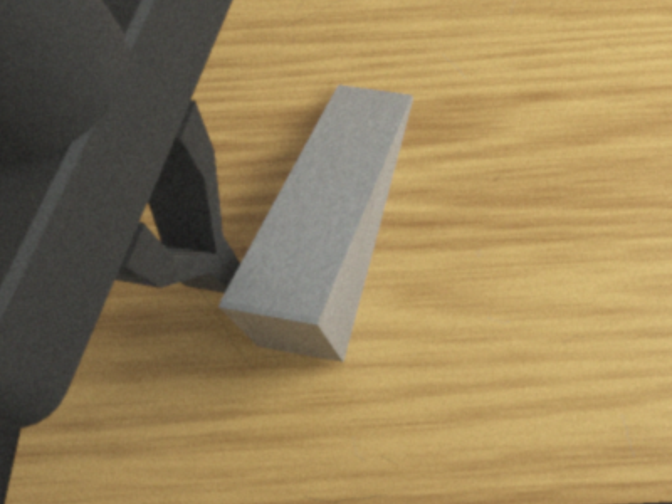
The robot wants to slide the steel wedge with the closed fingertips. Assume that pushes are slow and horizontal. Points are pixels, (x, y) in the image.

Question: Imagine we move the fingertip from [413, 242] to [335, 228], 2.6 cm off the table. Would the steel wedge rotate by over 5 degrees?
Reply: No.
